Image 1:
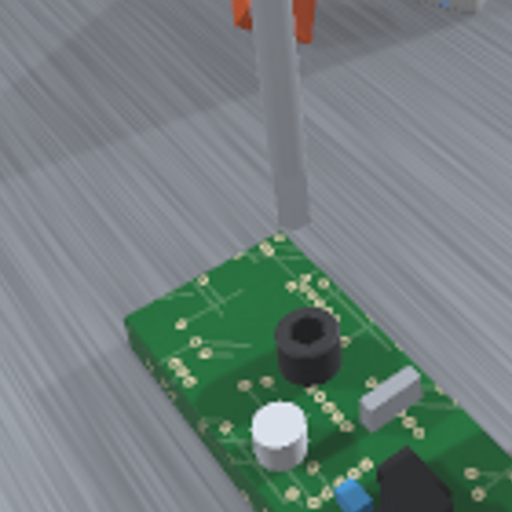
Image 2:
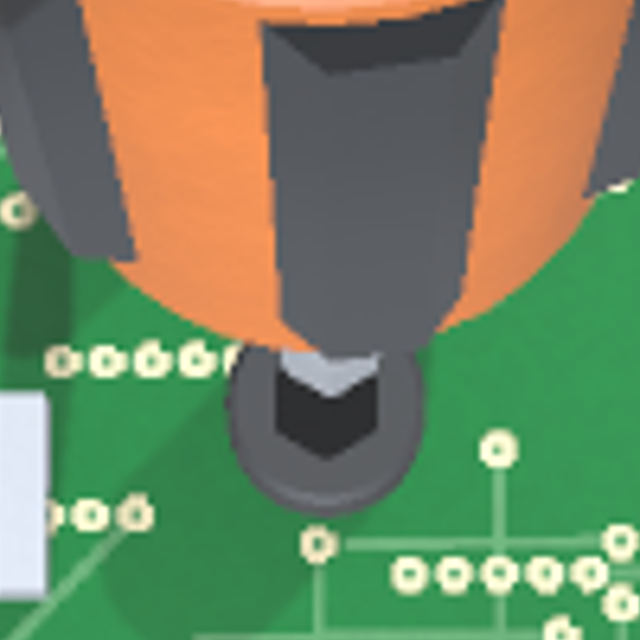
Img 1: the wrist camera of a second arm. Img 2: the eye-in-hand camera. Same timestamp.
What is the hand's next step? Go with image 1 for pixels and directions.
It's lined up and straight, so slide it straight in.
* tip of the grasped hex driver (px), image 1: [294, 219]
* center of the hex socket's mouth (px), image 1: [307, 330]
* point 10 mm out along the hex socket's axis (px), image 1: [302, 282]
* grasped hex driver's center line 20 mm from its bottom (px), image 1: [281, 100]
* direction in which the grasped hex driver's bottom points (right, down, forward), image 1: [0.01, 0.81, 0.58]
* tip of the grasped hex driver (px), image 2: [330, 343]
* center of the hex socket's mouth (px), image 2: [325, 400]
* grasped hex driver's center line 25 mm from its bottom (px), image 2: [330, 267]
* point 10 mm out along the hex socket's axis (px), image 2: [325, 376]
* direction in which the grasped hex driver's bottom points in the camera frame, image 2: [-0.01, 0.33, 0.95]
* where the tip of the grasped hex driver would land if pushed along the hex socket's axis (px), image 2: [331, 398]
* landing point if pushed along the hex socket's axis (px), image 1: [305, 329]
